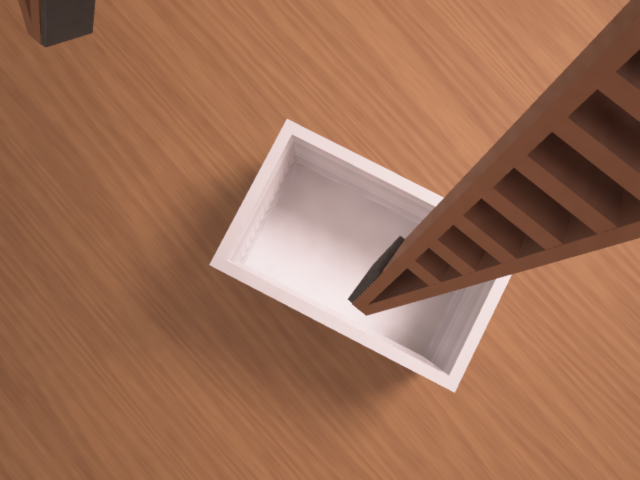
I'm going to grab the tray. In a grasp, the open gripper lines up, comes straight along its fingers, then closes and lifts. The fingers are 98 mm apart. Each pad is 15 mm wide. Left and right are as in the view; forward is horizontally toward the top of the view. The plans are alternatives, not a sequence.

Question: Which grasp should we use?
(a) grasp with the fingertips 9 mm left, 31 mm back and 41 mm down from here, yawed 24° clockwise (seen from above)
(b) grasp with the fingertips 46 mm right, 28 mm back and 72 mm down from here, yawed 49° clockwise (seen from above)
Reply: (b)

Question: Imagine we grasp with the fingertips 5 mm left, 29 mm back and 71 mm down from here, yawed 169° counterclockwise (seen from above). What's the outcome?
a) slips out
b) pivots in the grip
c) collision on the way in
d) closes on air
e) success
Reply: a

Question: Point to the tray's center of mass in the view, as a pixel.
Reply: (362, 256)

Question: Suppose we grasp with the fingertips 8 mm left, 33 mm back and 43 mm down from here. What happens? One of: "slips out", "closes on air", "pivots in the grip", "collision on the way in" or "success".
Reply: slips out

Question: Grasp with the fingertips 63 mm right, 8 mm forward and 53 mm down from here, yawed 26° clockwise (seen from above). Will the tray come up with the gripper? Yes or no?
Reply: No

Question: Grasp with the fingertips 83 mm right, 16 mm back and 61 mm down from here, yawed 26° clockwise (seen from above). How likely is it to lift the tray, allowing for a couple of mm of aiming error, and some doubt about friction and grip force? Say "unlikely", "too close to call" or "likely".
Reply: unlikely
